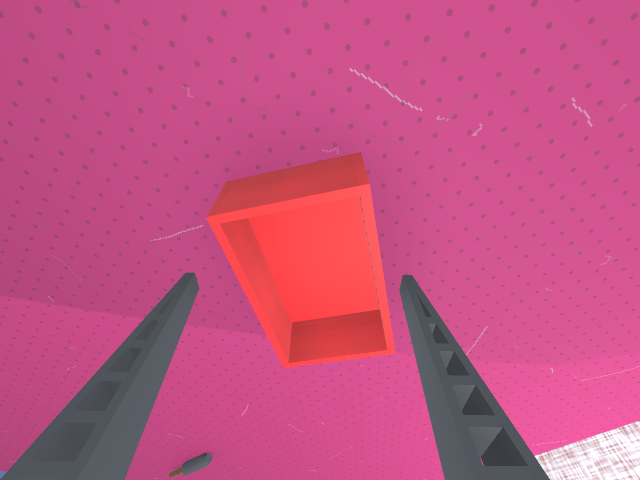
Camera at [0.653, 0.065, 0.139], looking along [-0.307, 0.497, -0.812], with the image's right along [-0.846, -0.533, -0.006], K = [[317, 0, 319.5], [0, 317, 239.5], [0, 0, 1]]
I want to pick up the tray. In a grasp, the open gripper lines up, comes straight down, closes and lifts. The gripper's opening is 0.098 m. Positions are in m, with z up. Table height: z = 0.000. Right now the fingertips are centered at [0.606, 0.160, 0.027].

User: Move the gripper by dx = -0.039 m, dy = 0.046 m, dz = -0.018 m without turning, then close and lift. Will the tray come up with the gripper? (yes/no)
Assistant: no

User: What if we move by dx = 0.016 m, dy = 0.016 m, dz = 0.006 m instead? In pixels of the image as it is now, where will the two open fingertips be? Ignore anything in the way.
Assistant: [148, 297] and [355, 299]

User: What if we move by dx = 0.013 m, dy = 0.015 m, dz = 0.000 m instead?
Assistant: [161, 289] and [360, 291]

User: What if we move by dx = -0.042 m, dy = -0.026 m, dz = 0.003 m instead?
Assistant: [299, 286] and [507, 288]
